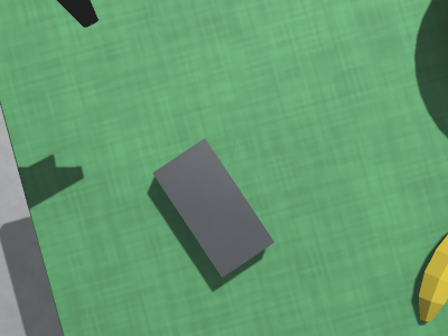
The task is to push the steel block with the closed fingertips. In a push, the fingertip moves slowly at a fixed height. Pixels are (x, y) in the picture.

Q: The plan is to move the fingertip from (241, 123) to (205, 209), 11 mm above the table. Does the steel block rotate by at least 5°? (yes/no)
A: yes
